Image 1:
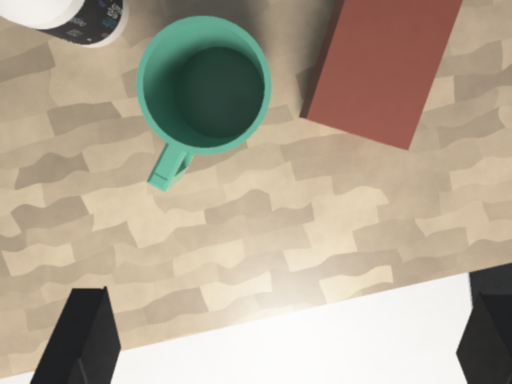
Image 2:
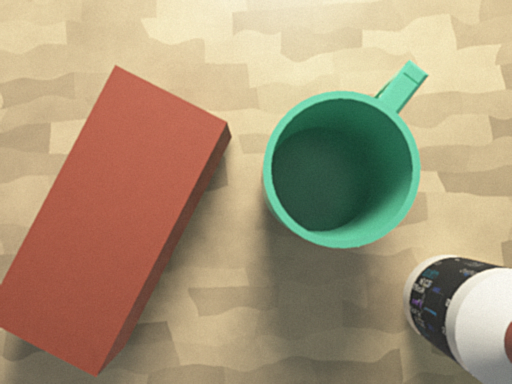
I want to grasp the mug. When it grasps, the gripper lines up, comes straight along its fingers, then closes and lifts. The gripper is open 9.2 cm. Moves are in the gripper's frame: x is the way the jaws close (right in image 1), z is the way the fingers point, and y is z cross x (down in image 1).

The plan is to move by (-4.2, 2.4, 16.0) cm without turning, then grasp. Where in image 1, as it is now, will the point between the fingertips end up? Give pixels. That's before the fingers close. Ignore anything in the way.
(201, 124)

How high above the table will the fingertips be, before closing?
7.7 cm

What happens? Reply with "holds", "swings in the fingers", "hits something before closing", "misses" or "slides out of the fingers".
holds

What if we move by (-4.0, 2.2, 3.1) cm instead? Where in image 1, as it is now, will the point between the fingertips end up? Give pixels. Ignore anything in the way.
(166, 290)

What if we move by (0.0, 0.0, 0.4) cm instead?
(289, 310)
